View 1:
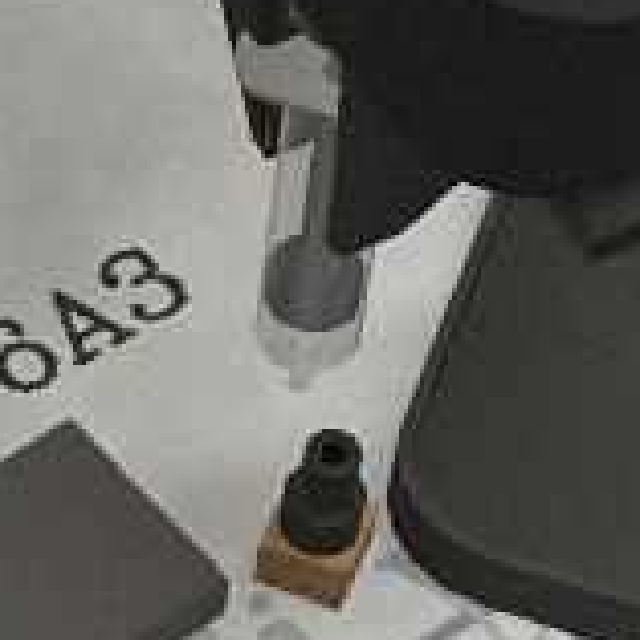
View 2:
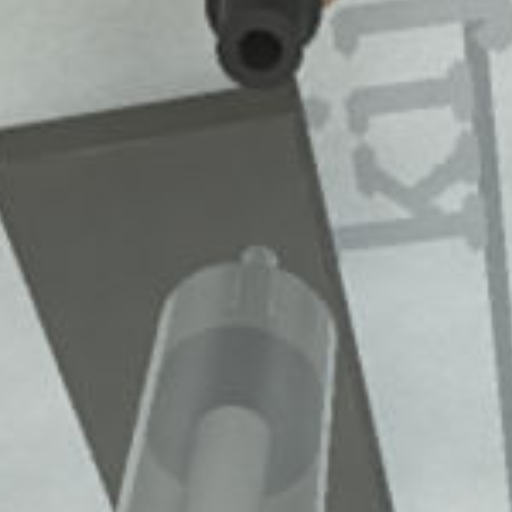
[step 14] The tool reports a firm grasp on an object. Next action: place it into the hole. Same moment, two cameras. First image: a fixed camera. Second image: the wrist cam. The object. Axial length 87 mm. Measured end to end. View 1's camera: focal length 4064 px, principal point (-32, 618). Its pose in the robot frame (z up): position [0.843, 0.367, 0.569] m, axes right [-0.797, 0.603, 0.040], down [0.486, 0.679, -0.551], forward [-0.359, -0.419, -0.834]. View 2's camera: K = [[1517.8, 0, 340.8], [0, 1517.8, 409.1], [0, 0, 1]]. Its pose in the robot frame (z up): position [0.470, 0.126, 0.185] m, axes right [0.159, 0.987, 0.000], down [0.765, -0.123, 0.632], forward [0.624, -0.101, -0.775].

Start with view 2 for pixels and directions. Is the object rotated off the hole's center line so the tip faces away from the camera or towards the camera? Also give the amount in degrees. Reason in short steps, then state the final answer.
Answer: Tip at (259, 259)
30 mm back along its center line: (230, 451)
If it were straight, that would be at (244, 455)
The difference has a component of 2.1 px towards the camera
At about 8.86 px/mm, that's 2.1 / 8.86 = 0.2 mm
Its back end leans asin(0.2 / 30) = 0° that way
=> 0 degrees
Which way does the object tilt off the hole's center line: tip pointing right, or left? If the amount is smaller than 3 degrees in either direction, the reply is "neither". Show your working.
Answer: Tip at (259, 259)
30 mm back along its center line: (230, 451)
If it were straight, that would be at (244, 455)
The difference has a component of 14.3 px left
At about 11.77 px/mm, that's 14.3 / 11.77 = 1.2 mm
Its back end leans asin(1.2 / 30) = 2° that way, so its tip points right
=> neither
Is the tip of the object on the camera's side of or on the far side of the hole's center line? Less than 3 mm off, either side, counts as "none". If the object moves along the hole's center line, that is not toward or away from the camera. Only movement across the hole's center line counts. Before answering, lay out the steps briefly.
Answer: View 2: tip at (259, 259), hole at (259, 50)
View 1: tip at (298, 385), hole at (333, 453)
Let g be the gap along the axis, d the offset away from view 2's camera, and s the offset to the right in view 2
s ≈ 1.8 mm
In view 2 it looks 20.4 mm out along the axis: 0.44 g + 0.9 d - 0.01 s = 20.4
In view 1 it looks 9.5 mm out along the axis: 0.6 g - 0.44 d - 0.67 s = 9.5
Solving: g = 25.4 mm, d = 10.3 mm
=> far side
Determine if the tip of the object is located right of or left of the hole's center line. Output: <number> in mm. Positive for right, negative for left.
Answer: 1.8
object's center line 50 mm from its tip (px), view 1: (331, 173)
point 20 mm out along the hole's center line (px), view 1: (347, 380)
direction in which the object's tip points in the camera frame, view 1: [-0.03, 0.58, 0.81]
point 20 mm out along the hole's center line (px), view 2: (251, 141)
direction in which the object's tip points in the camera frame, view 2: [0.04, -0.62, 0.78]
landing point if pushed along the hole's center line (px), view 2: (268, 134)
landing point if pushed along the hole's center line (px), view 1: (281, 478)
